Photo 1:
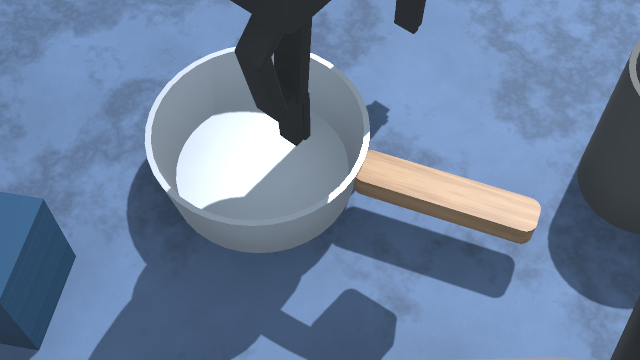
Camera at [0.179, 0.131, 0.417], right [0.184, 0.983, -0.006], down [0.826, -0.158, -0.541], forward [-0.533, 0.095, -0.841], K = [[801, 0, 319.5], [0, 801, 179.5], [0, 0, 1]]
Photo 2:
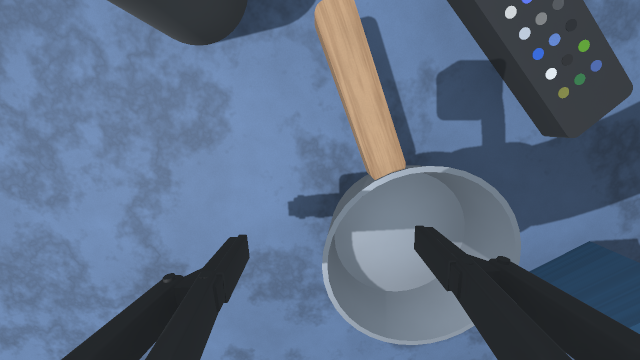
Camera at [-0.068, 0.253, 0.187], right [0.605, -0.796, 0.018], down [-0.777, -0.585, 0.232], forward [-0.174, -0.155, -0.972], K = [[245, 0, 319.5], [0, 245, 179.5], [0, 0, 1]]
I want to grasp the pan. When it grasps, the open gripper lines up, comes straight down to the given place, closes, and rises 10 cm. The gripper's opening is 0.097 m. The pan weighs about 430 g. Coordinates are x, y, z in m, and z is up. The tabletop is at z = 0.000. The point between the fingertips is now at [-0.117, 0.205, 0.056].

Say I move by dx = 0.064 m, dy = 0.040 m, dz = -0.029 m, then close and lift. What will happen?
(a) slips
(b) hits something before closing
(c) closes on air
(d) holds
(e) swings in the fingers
e
